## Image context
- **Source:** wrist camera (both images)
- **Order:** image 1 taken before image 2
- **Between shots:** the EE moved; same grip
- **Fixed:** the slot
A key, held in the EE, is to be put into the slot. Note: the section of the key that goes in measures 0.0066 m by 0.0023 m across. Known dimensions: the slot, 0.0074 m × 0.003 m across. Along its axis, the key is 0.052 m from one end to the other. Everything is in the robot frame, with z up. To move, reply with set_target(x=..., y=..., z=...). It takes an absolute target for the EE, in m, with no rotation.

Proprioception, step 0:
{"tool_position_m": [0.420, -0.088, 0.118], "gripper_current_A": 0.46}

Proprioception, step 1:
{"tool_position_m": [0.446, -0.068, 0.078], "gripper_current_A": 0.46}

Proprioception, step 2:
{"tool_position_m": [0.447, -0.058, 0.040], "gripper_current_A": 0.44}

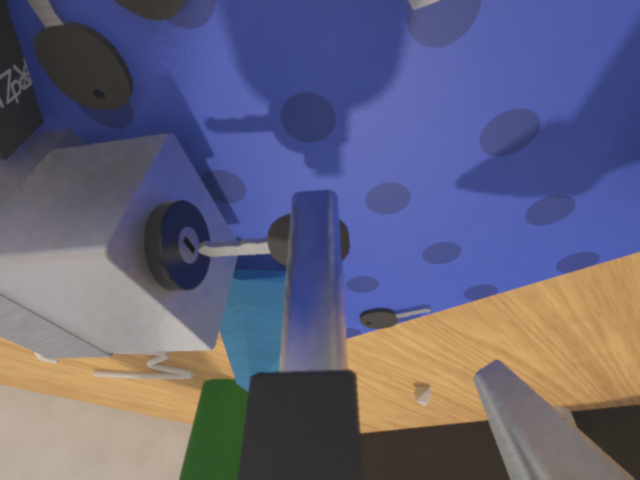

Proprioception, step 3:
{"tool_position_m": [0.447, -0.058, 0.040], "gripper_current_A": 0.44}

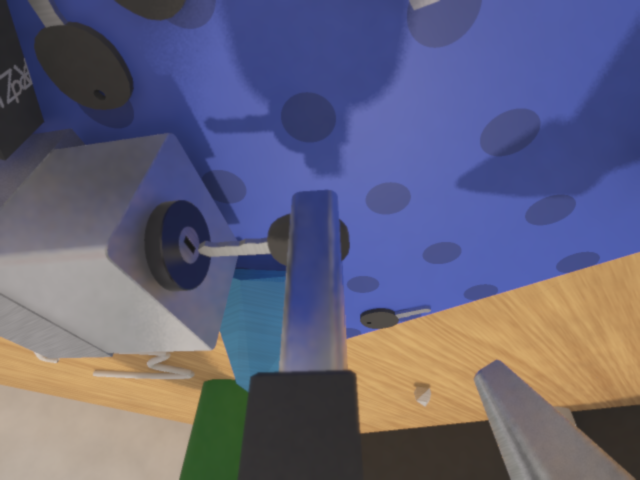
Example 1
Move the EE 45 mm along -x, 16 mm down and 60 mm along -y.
set_target(x=0.402, y=-0.118, z=0.024)
